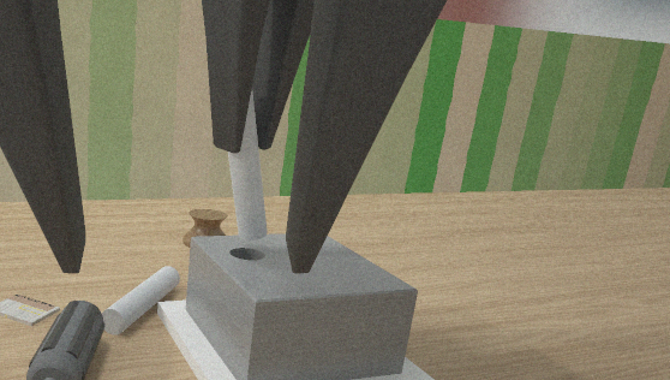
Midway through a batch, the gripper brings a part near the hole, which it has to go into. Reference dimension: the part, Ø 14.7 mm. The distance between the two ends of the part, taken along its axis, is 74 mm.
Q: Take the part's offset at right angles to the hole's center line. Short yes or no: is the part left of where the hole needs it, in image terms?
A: No

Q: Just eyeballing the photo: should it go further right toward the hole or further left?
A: It should go further left.

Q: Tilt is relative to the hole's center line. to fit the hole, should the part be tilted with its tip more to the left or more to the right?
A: left

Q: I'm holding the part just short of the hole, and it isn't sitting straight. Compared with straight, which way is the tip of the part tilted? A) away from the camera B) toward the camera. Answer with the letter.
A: A

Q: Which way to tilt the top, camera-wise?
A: Away from the camera.

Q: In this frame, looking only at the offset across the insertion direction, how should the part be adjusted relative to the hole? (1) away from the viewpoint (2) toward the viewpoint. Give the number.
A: 2

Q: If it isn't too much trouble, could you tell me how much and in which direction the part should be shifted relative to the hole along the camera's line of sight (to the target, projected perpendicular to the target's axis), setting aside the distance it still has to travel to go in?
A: 8.1 mm toward the camera

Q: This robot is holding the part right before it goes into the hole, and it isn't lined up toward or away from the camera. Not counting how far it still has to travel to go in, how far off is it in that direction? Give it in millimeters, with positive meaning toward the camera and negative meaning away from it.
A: -8.1 mm
